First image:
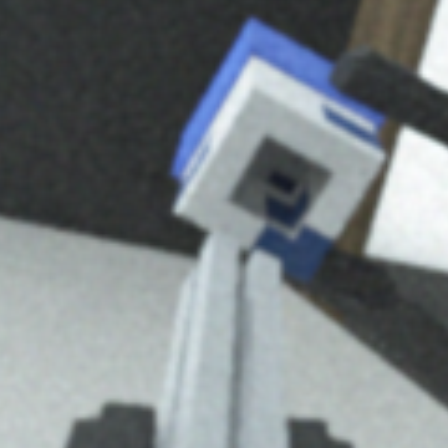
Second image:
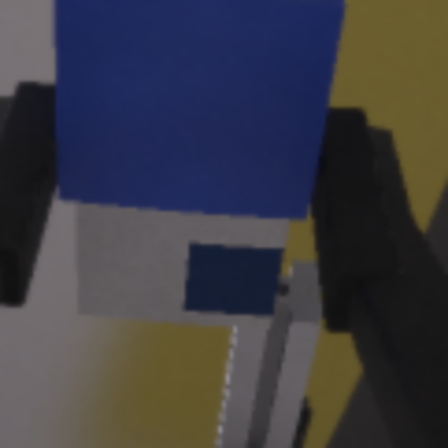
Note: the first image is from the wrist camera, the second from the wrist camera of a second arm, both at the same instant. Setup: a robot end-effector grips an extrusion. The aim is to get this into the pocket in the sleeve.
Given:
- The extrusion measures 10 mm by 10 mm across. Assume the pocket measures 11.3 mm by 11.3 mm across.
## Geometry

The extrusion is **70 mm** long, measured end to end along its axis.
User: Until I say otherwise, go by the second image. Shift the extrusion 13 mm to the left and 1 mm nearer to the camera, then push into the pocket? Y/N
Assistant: No. Twist the extrusion 3° clockwise, as seen from its back end. Then make that move, and guide it straight in.
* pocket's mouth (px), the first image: (280, 186)
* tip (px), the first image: (230, 275)
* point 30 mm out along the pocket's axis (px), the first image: (284, 260)
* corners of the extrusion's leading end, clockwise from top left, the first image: (214, 229), (279, 261), (246, 320), (182, 289)
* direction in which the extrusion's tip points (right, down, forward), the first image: [0.00, -0.22, 0.98]
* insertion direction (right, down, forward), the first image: [0.00, -0.22, 0.98]
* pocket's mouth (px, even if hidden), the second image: (179, 253)
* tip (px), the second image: (281, 288)
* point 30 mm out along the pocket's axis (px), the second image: (169, 385)
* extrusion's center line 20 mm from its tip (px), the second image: (265, 374)
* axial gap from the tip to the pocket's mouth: 6 mm
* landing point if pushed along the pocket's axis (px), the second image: (287, 257)
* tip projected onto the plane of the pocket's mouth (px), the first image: (231, 259)
